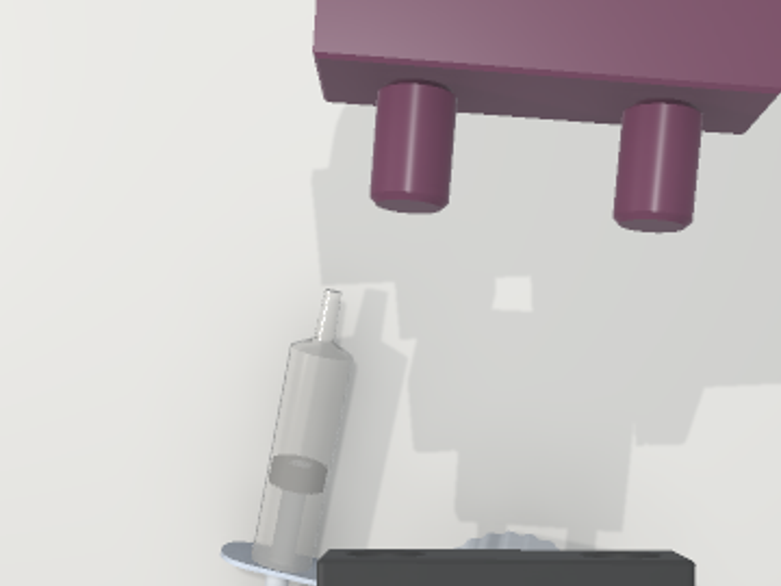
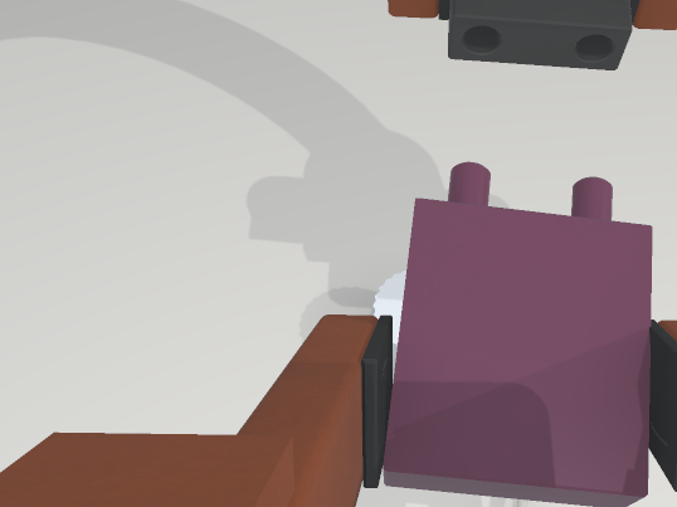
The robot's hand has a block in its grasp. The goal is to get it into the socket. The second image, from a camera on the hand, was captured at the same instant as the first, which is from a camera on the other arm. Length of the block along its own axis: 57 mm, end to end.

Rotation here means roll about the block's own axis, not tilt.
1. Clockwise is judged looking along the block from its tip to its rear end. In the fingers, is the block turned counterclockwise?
Yes

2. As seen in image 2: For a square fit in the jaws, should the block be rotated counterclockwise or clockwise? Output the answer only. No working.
Counterclockwise
